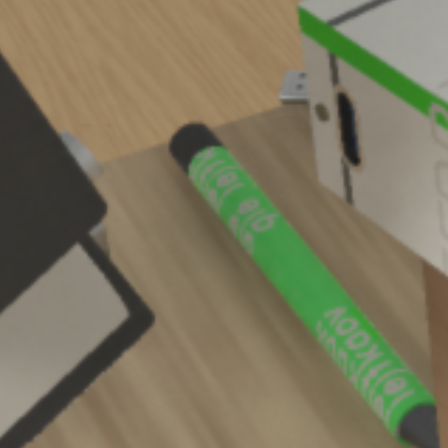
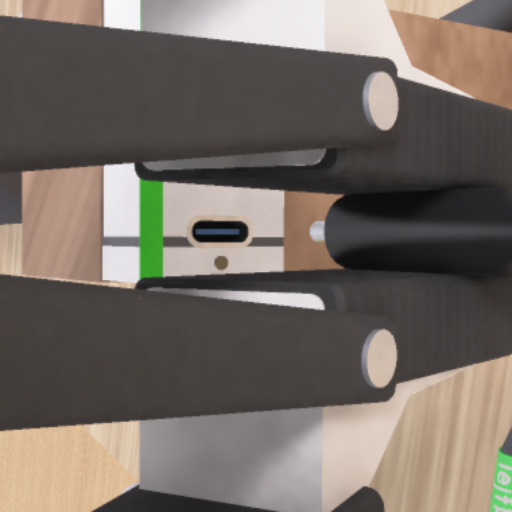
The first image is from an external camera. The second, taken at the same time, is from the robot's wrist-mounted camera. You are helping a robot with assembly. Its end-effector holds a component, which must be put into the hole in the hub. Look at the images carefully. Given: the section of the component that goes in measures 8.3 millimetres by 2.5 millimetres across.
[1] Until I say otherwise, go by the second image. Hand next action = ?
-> It's lined up and straight, so push it straight in.
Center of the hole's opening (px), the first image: (348, 129)
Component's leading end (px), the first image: (104, 249)
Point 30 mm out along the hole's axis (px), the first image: (91, 256)
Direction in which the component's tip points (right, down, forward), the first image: [0.74, -0.39, 0.54]
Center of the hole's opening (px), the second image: (220, 231)
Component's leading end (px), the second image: (338, 231)
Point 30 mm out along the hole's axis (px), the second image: (345, 231)
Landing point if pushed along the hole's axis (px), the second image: (220, 231)
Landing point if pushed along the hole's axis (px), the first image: (348, 129)
